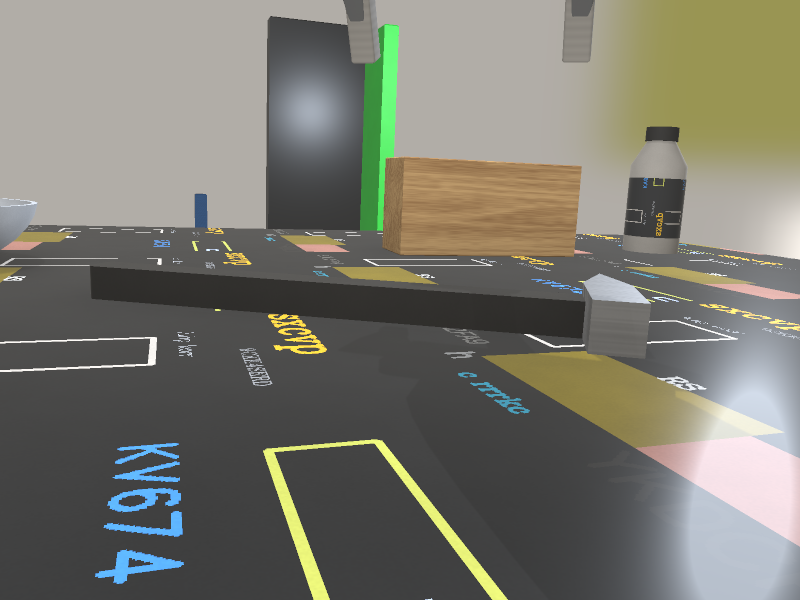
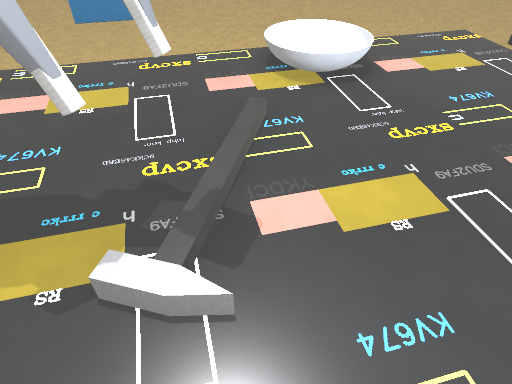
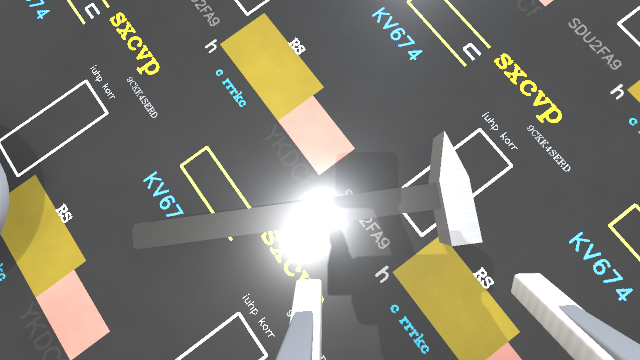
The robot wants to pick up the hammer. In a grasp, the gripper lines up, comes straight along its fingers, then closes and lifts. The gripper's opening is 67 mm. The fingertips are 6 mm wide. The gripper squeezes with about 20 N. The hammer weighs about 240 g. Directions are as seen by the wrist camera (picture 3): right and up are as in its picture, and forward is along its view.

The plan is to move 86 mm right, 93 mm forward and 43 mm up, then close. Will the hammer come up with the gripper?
No

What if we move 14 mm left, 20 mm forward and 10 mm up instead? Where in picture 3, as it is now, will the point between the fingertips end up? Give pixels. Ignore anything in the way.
(366, 244)

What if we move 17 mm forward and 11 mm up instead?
(400, 244)
